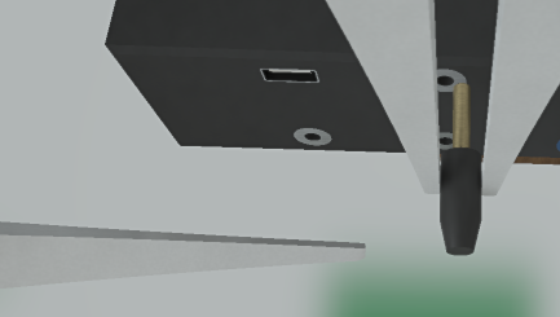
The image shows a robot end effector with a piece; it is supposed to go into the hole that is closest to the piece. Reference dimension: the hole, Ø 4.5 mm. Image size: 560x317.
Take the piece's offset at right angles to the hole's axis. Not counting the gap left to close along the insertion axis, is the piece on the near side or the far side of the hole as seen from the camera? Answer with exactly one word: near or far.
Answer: near
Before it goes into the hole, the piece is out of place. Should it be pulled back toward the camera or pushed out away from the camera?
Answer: Pushed out
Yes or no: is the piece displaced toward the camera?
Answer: Yes
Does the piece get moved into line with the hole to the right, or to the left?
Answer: left
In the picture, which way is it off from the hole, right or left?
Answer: right
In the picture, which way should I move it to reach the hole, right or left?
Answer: left
